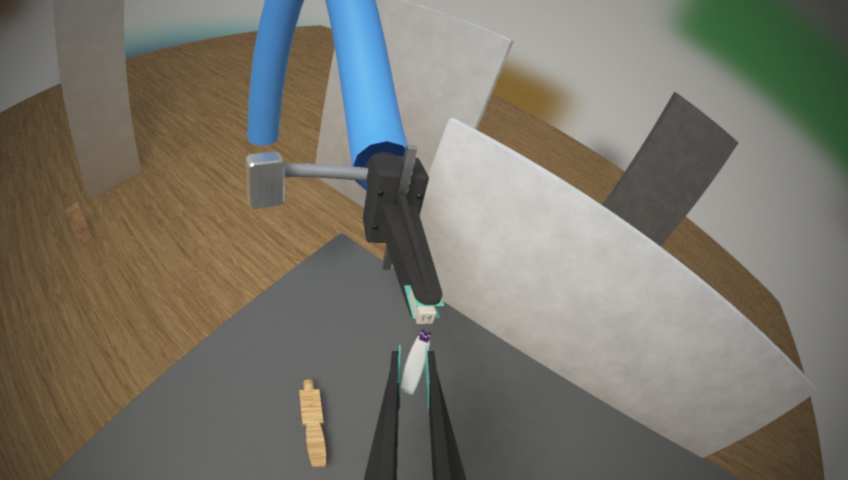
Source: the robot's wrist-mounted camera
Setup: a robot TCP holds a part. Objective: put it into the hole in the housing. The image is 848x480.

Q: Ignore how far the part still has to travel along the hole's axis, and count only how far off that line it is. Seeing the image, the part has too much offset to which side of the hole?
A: The left
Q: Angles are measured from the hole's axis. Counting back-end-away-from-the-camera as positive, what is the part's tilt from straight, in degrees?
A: -19 degrees
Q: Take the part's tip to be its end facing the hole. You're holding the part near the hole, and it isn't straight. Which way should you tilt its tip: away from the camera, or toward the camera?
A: toward
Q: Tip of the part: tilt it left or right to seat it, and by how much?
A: Left by 22°
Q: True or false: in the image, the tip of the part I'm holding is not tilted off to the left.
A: True
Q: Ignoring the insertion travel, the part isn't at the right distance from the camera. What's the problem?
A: It's too close to the camera.
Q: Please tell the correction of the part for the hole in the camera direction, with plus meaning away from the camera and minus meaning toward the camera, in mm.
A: +3.7 mm
